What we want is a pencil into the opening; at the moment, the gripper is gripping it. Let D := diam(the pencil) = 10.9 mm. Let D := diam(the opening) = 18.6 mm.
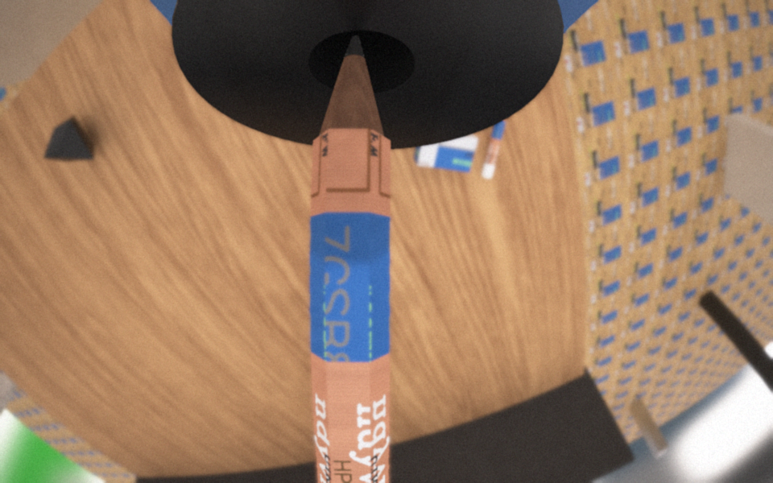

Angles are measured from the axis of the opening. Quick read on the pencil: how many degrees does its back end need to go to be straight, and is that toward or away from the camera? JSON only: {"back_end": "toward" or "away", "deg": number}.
{"back_end": "toward", "deg": 8}
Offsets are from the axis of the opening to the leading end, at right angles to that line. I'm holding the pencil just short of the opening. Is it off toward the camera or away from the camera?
It's off toward the camera.
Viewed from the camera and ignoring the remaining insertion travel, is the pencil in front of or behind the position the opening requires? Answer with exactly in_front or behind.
in_front
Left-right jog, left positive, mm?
-1 mm
